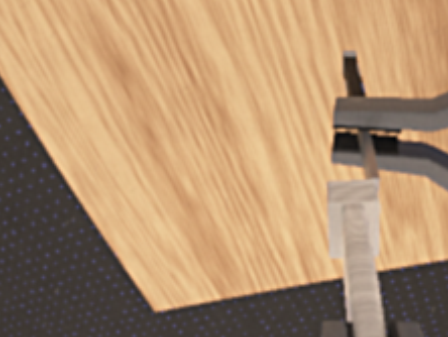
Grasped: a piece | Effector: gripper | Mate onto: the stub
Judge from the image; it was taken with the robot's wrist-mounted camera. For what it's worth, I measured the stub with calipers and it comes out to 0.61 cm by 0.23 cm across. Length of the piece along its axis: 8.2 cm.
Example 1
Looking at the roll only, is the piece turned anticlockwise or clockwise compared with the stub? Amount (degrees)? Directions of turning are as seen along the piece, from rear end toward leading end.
3.9° anticlockwise

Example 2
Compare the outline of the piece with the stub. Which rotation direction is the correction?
Clockwise

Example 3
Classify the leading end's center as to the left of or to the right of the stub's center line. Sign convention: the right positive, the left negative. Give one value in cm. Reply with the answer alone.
-0.65

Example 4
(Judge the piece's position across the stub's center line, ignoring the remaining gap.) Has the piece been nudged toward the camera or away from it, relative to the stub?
Away from it

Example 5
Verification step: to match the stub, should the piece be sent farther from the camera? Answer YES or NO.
NO

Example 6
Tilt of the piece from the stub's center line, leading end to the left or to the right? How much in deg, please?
0.0°

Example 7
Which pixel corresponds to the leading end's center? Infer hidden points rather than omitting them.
(351, 207)

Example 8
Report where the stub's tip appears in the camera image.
(374, 190)

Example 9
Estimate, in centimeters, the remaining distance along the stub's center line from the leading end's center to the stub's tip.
0.02 cm

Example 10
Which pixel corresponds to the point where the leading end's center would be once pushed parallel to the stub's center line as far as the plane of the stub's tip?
(351, 206)

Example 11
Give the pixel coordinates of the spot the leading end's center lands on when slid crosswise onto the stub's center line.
(374, 190)
